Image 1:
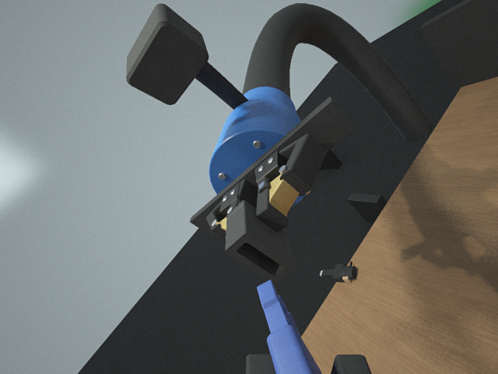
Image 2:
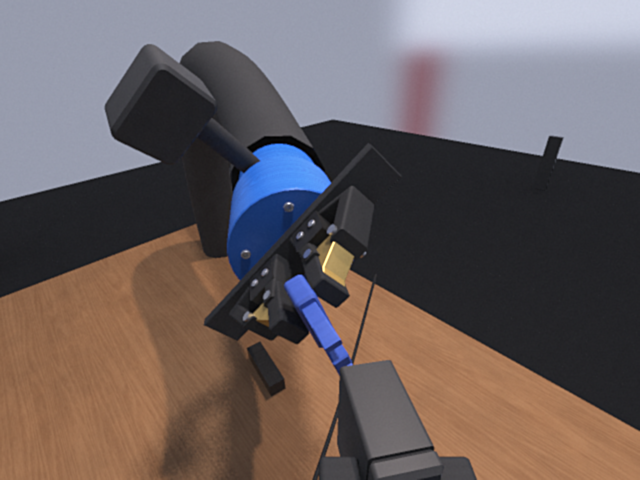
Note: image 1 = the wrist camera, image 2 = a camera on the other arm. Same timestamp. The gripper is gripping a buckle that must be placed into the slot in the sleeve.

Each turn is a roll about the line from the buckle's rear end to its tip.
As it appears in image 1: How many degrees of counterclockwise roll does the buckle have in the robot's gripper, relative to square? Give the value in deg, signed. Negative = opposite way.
26
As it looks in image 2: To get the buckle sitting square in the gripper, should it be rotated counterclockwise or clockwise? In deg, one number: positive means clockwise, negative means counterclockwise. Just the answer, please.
-26
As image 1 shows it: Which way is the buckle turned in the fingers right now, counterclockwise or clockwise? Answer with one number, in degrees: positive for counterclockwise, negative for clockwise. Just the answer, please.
26
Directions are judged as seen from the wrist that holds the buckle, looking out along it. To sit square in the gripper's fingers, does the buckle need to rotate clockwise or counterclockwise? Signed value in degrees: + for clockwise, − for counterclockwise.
26
